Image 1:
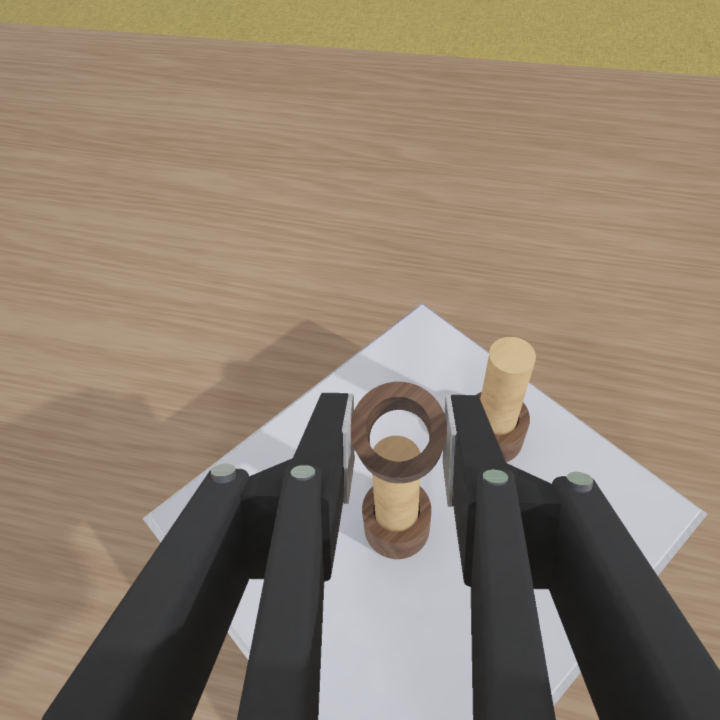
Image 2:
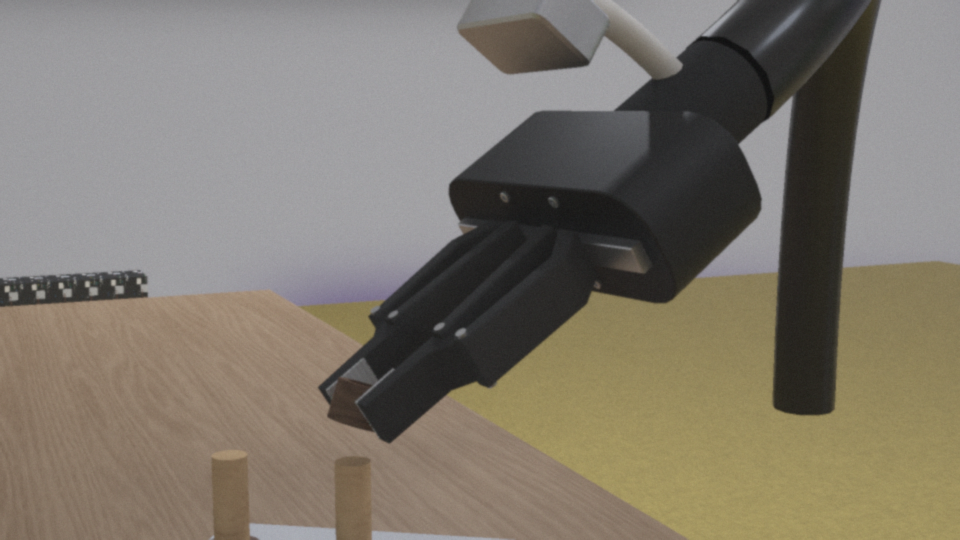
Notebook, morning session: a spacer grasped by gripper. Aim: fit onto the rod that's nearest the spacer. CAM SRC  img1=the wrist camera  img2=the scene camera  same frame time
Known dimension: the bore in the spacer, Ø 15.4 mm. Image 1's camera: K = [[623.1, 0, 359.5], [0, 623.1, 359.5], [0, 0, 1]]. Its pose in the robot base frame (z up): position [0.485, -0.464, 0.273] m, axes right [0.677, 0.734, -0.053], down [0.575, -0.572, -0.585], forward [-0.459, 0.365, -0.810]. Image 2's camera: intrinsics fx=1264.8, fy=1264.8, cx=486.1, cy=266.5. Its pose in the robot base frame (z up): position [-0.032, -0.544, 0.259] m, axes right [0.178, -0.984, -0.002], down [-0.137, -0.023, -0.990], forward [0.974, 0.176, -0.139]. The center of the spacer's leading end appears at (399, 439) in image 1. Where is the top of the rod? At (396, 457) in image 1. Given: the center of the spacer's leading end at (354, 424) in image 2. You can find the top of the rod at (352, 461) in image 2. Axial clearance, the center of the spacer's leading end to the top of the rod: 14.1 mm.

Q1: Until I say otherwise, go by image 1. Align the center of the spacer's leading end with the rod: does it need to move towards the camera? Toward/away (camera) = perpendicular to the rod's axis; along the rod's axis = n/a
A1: No
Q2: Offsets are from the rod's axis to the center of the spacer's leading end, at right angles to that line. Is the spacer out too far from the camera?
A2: No
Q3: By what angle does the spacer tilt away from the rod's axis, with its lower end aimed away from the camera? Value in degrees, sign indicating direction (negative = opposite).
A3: 19.7
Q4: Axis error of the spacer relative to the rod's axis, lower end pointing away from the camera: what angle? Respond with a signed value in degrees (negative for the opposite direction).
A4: 19.7
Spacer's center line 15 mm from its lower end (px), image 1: (398, 429)
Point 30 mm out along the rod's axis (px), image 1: (395, 400)
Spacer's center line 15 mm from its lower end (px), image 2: (366, 387)
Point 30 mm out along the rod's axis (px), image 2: (351, 385)
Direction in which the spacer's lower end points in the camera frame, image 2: [-0.28, 0.96, -0.05]
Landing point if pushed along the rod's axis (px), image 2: (355, 459)
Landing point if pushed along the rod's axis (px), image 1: (399, 463)
